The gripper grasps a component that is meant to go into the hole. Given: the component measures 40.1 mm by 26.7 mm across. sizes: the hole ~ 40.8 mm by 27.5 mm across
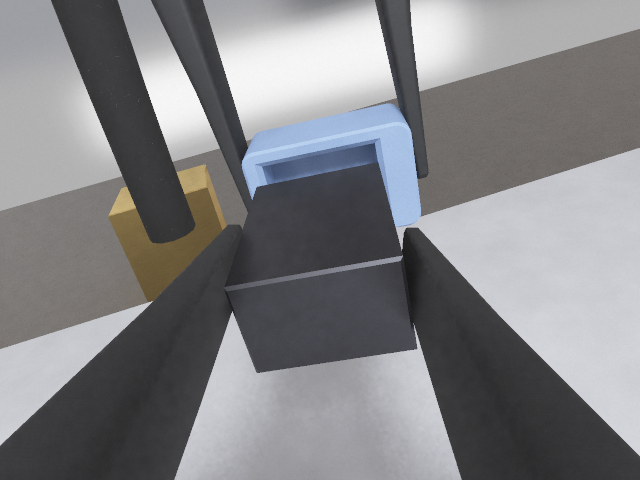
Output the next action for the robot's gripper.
It's lined up and straight, so slide it straight in.
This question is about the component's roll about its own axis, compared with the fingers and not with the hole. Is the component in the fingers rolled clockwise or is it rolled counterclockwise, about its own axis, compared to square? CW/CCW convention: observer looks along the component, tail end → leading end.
Counterclockwise
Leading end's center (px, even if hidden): (325, 210)
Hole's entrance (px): (325, 192)
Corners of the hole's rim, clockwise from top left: (261, 168), (375, 144), (386, 214), (281, 234)
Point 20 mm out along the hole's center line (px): (325, 216)
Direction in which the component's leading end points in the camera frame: [0.03, -0.50, 0.86]
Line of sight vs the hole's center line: 23°
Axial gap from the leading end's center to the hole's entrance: 15 mm
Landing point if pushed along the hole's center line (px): (325, 192)
